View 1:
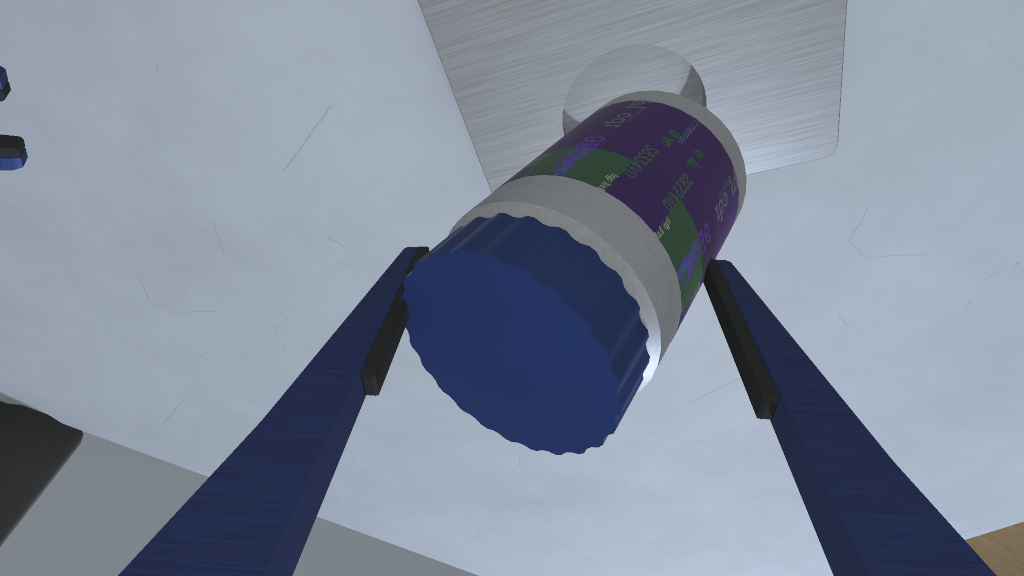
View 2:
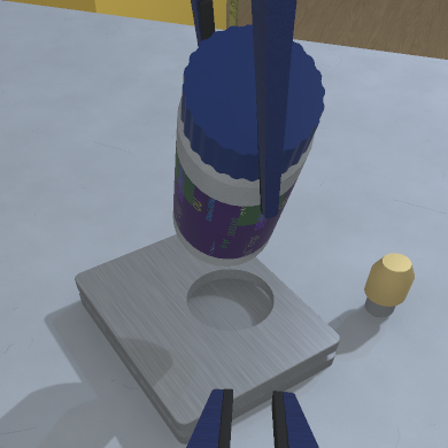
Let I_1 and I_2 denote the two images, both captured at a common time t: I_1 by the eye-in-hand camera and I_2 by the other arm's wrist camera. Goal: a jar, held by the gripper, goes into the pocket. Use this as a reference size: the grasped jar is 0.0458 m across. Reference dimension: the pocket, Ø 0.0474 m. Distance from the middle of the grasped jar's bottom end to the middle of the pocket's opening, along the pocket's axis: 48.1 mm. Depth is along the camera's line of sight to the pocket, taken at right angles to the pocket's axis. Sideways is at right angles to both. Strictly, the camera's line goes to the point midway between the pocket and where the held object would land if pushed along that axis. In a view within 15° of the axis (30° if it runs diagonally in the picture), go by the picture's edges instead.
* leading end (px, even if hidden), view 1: [655, 176]
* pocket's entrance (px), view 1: [633, 117]
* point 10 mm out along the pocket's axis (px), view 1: [635, 130]
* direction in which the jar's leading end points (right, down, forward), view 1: [0.52, -0.54, 0.66]
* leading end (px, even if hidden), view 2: [223, 220]
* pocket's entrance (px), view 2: [230, 298]
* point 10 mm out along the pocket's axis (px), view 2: [230, 284]
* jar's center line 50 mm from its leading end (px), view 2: [240, 147]
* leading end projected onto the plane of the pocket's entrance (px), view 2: [221, 299]
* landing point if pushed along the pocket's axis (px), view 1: [637, 103]

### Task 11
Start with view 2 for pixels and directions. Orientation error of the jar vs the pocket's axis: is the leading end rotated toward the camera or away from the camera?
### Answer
away

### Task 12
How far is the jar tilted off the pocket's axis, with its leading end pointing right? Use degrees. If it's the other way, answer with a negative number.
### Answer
-7

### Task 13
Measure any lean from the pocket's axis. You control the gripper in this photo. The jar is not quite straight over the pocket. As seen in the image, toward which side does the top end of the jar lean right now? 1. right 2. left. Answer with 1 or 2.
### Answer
1

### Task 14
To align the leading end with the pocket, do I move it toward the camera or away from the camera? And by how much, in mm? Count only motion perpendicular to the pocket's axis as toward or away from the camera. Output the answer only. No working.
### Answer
away, 1 mm

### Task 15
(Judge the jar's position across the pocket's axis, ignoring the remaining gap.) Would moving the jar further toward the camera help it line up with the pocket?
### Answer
No

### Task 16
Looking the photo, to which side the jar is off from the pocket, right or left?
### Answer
Left

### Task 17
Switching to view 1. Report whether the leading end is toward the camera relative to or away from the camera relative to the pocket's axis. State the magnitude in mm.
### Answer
toward, 4 mm
